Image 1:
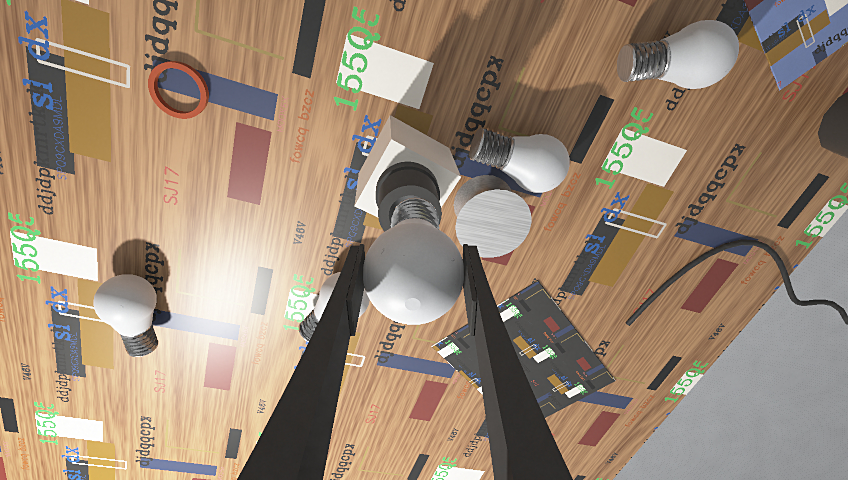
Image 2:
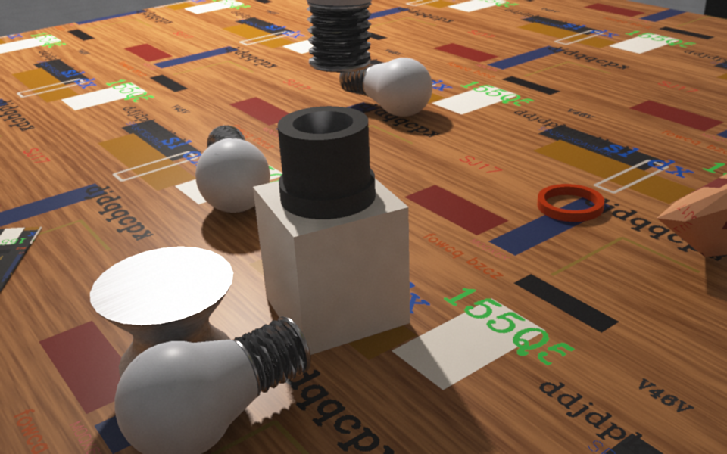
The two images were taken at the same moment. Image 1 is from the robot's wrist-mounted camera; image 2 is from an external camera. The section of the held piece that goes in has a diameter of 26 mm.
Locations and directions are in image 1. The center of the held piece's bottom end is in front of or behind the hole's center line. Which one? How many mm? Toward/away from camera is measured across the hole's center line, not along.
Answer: in front, 12 mm
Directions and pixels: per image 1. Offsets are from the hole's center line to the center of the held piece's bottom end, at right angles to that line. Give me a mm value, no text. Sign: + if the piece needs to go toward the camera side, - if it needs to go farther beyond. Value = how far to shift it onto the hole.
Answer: -12
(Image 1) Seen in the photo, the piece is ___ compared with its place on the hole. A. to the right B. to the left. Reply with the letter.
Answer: A
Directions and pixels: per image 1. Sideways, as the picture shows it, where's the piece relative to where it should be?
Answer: Too far right
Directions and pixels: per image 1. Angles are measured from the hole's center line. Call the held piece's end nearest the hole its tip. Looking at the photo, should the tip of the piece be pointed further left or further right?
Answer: It should be pointed further left.
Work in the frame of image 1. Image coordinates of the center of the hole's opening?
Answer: (410, 215)
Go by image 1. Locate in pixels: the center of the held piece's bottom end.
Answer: (415, 217)
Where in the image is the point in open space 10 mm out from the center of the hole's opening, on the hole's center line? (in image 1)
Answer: (411, 222)
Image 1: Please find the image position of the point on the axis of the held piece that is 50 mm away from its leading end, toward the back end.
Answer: (413, 267)
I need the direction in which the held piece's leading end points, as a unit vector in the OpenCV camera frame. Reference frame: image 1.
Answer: [0.00, -0.50, 0.86]
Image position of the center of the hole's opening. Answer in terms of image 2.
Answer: (322, 122)
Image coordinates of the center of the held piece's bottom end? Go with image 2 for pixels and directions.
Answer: (339, 65)
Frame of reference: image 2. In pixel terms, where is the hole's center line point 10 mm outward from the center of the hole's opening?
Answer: (321, 100)
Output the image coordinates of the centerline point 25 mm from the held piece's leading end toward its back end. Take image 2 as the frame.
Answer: (339, 2)
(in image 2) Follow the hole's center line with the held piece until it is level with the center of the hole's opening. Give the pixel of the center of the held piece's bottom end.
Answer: (343, 128)
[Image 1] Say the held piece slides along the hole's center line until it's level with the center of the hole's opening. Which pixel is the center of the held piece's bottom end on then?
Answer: (412, 197)
